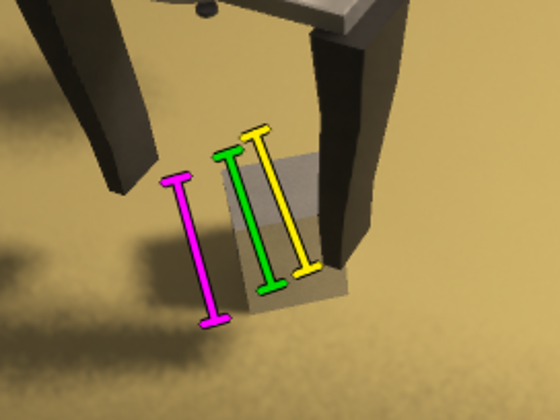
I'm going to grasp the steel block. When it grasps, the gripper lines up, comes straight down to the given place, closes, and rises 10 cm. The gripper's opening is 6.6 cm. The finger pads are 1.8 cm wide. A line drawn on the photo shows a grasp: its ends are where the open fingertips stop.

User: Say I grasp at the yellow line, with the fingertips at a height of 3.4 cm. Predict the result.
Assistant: It's held firmly, and lifts cleanly.
